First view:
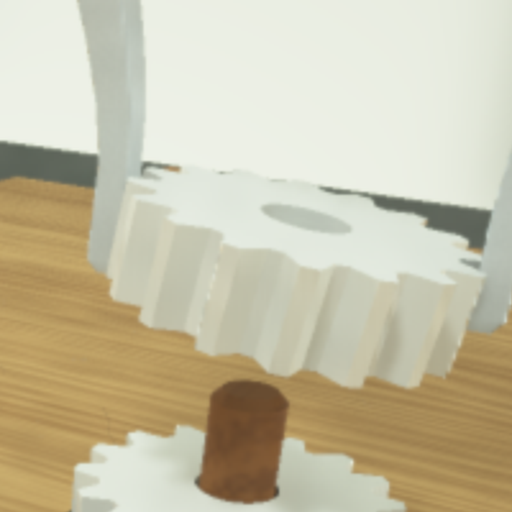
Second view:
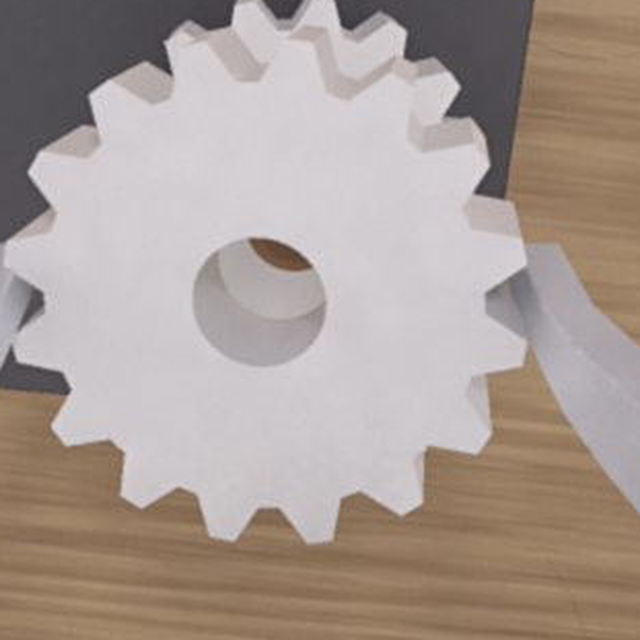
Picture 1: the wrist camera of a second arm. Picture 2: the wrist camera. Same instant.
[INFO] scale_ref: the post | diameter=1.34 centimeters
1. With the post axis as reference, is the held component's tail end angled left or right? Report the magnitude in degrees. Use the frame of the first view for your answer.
7.8° right
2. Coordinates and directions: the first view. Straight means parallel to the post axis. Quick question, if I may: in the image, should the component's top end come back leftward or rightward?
It should come back 7.8° leftward.
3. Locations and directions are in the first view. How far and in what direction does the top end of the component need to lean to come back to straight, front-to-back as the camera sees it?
2.0° away from the camera
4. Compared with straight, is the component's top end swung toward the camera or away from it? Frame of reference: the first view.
The top end is swung toward the camera.
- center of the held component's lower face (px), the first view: [277, 314]
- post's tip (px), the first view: [251, 389]
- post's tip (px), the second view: [295, 227]
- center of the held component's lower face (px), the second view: [278, 260]
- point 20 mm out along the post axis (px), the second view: [298, 273]
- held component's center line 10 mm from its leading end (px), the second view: [266, 285]
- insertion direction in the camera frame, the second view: [0.00, -0.22, 0.98]
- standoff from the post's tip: 13.4 mm
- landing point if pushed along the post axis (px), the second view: [277, 231]
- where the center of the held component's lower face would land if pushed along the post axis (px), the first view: [265, 391]
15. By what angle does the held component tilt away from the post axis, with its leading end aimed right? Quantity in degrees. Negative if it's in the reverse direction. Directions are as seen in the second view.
8.0
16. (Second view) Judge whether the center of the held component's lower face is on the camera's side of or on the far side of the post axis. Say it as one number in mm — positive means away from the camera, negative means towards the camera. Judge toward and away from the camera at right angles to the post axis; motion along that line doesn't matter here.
0.4
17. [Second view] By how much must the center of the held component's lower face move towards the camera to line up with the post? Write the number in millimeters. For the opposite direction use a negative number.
0.4
